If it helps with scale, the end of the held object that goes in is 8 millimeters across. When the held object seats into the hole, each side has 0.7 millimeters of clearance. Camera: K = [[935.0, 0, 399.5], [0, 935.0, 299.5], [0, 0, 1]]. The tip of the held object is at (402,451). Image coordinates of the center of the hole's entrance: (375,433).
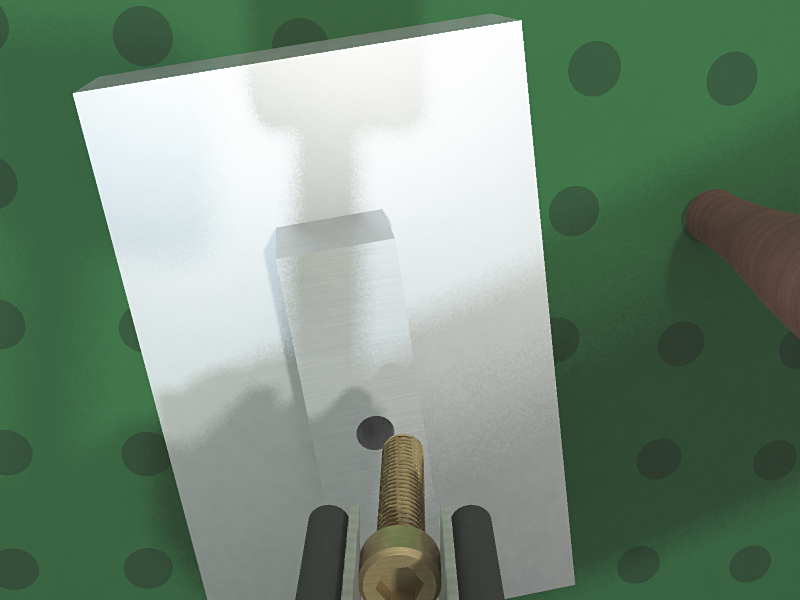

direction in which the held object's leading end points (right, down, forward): [0.01, -0.33, 0.94]
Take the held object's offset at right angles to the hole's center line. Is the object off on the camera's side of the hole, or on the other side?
the camera's side
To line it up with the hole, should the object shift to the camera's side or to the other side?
the other side
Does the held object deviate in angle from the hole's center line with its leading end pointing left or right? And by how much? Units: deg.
8° right
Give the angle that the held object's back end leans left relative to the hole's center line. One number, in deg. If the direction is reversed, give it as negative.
+8
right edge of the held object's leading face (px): (422,447)
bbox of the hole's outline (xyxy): [356, 415, 394, 450]
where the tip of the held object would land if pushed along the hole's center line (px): (376,351)
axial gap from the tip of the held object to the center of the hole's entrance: 48.4 mm
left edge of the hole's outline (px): (356,437)
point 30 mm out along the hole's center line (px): (389,498)
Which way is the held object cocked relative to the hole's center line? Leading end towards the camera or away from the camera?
away
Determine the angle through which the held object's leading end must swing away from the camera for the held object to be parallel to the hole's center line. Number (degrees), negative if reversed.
-2
